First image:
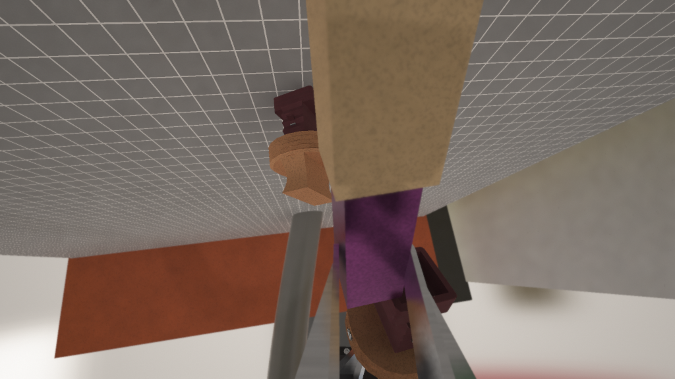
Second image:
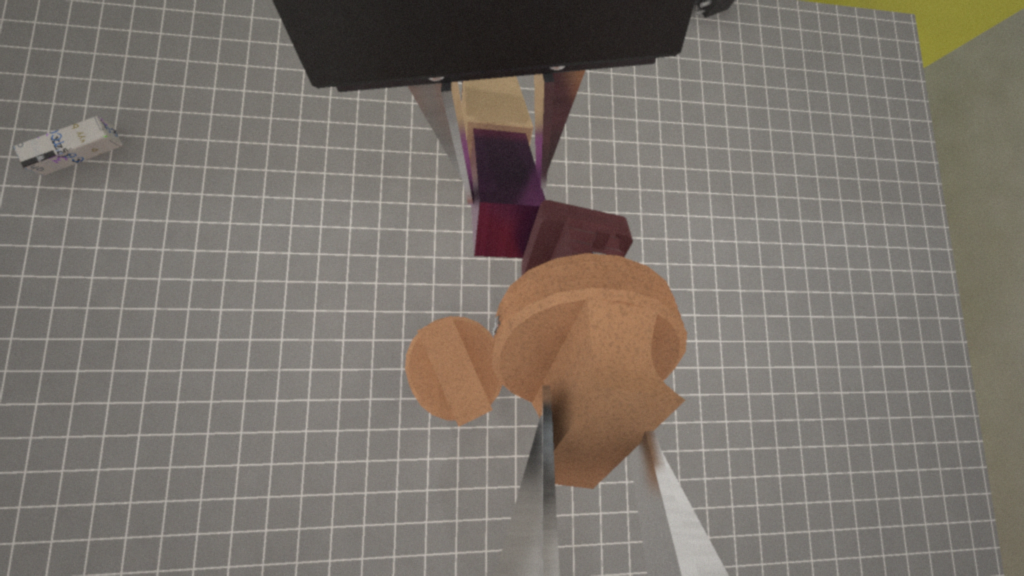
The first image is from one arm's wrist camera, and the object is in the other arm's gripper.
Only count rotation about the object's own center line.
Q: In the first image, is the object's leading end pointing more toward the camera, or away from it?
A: toward

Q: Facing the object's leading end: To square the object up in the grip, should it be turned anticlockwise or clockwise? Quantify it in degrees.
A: 16° clockwise

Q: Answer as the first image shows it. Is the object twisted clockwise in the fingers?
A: no

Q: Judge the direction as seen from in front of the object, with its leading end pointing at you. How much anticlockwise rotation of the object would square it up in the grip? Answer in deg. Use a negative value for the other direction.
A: -16

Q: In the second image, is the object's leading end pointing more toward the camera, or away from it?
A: away
